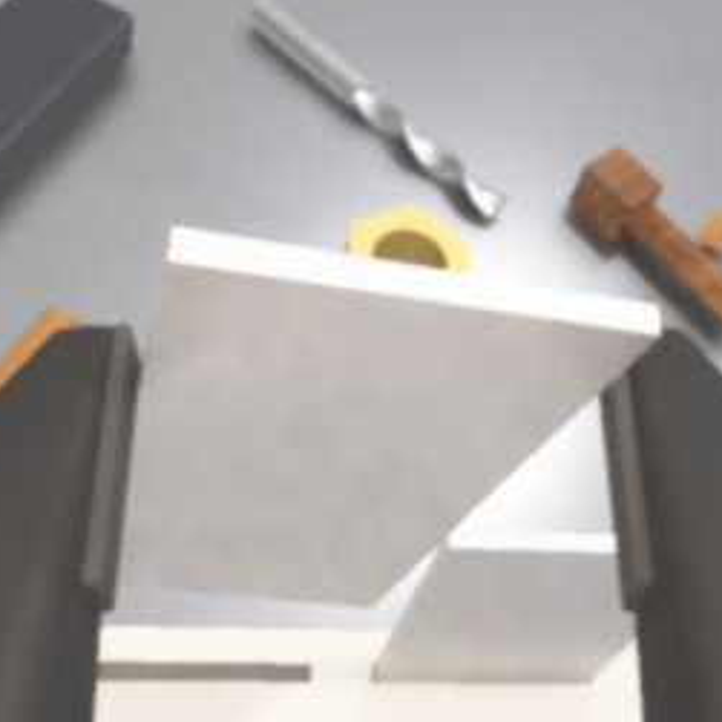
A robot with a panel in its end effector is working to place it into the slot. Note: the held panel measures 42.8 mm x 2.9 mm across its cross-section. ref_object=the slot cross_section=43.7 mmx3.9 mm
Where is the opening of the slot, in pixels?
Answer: (193, 671)
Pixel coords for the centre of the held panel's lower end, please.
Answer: (238, 587)
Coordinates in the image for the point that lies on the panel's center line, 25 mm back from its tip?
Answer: (267, 539)
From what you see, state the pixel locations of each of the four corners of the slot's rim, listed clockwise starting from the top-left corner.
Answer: (70, 660), (311, 662), (312, 682), (69, 680)
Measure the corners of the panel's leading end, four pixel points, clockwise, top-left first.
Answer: (99, 563), (371, 591), (371, 609), (97, 582)
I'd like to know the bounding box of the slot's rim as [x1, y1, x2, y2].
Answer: [69, 660, 312, 682]
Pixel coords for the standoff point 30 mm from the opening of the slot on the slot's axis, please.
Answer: (205, 608)
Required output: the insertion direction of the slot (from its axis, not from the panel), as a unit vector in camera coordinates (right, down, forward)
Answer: [-0.19, 0.51, 0.84]
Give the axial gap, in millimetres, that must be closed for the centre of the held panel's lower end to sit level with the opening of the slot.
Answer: 40 mm
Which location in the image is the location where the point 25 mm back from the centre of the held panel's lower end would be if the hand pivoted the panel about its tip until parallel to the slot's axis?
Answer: (255, 515)
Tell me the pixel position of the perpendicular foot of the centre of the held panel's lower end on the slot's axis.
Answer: (209, 584)
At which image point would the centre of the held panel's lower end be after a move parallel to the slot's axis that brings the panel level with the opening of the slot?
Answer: (217, 673)
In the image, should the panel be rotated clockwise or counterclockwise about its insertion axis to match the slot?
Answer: counterclockwise
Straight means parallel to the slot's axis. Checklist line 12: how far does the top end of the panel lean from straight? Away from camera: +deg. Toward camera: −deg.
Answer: -7°
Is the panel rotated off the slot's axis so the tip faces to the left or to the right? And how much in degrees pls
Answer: 5° left
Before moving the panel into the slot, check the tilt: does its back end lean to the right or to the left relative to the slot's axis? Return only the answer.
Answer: right
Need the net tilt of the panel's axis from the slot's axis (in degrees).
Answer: 9
